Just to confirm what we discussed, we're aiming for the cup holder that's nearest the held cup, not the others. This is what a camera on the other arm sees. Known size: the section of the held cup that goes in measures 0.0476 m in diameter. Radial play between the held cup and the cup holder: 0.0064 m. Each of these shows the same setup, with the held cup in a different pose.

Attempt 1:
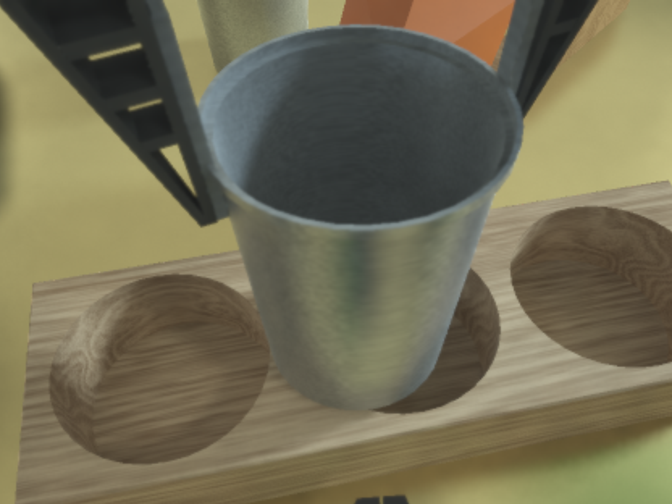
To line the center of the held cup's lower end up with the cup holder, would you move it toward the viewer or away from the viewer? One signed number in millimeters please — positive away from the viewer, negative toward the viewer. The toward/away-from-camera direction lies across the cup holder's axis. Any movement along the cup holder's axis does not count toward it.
7.5

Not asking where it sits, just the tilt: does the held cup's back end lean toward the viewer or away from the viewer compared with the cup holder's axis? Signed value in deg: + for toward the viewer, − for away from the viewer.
-2.2

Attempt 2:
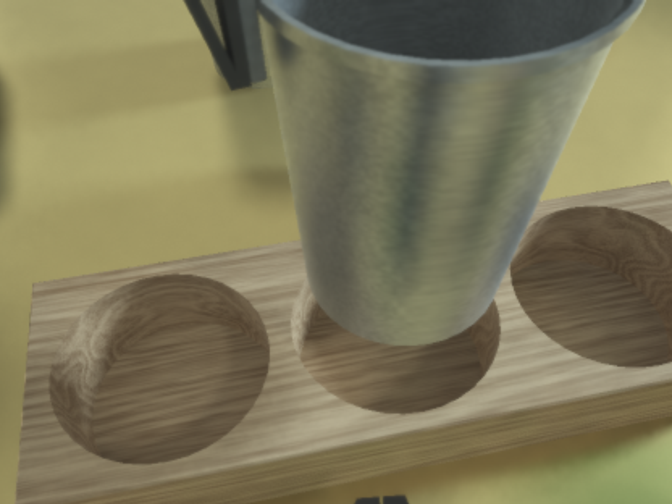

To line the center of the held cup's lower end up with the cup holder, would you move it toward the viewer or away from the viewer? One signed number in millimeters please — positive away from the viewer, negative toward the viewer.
0.0

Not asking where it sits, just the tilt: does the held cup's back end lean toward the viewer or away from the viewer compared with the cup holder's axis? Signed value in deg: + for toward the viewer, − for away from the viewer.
0.0

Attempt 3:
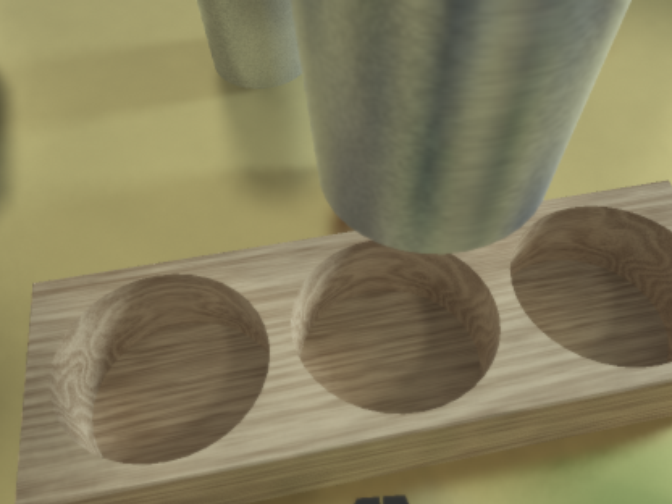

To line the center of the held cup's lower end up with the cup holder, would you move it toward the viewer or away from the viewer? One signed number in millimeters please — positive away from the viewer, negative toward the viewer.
-5.5

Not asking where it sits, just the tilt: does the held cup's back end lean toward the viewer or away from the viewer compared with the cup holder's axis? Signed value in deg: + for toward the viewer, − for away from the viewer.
1.1

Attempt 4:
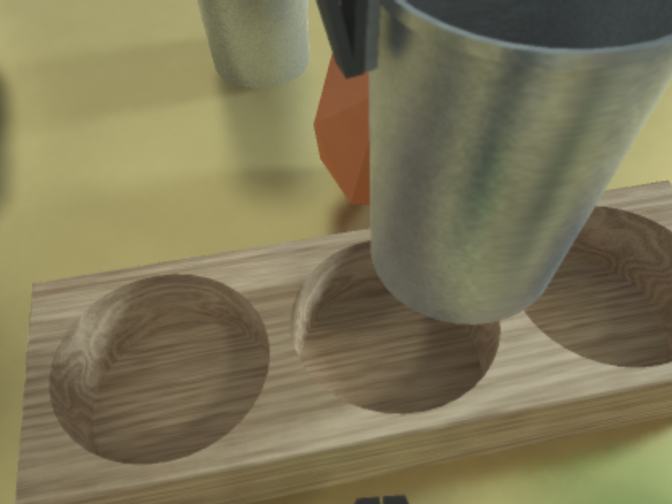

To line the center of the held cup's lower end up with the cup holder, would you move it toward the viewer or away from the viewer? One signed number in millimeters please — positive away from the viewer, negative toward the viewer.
-11.6

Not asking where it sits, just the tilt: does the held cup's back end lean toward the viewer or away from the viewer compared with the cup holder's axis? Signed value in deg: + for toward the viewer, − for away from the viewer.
0.0

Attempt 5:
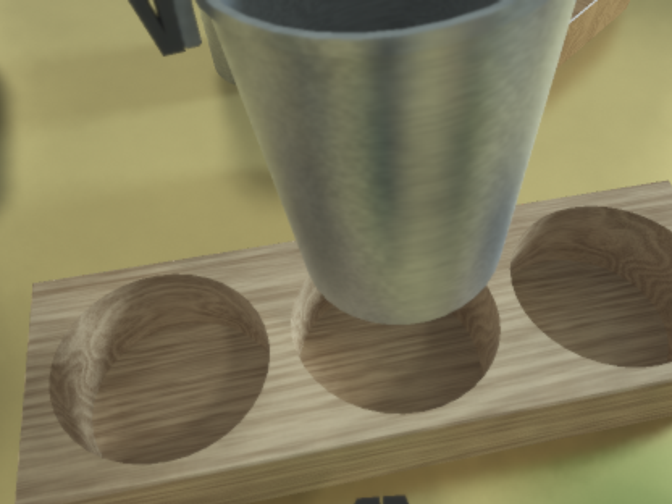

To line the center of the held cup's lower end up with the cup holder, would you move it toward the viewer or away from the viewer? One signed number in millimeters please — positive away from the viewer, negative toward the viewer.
-2.8

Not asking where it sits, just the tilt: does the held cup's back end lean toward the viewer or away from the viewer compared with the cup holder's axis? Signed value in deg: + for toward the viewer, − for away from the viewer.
4.0

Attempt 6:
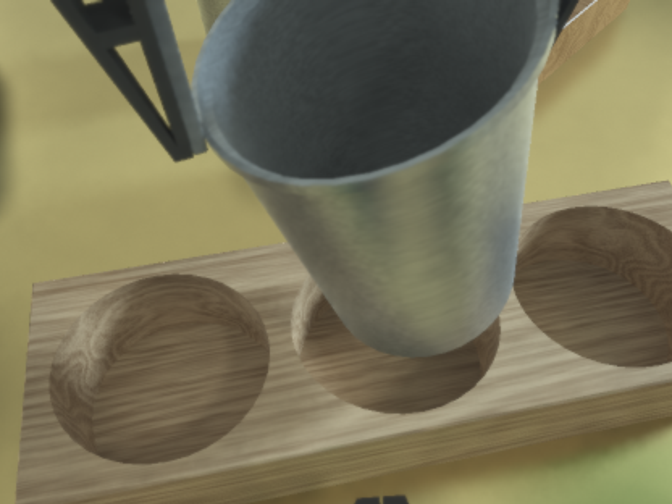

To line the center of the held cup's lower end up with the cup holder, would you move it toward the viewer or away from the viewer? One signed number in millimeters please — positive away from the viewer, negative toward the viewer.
-3.4

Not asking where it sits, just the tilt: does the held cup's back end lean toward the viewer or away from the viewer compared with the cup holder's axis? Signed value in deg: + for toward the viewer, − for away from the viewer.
8.4

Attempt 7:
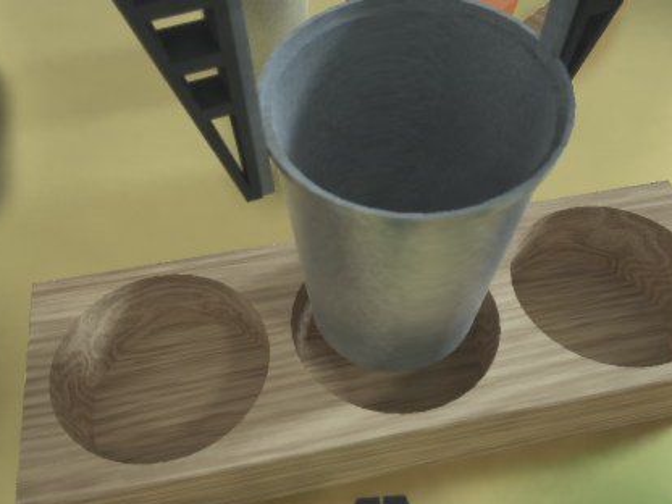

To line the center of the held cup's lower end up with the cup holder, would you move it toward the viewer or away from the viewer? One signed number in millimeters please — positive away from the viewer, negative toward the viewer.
-5.8

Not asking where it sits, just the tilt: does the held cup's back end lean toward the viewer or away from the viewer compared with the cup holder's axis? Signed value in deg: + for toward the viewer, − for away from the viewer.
4.4

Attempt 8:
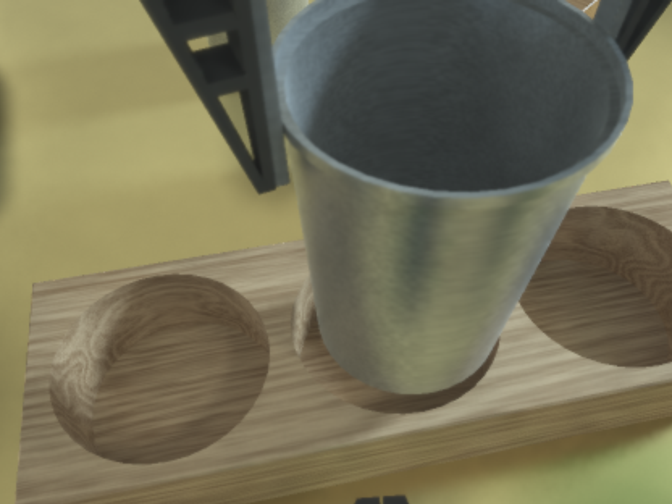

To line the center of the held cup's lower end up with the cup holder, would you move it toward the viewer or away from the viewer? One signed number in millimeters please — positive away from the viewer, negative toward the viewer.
5.3

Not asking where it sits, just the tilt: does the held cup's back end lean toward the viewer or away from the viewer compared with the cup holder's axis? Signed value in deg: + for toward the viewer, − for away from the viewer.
0.2
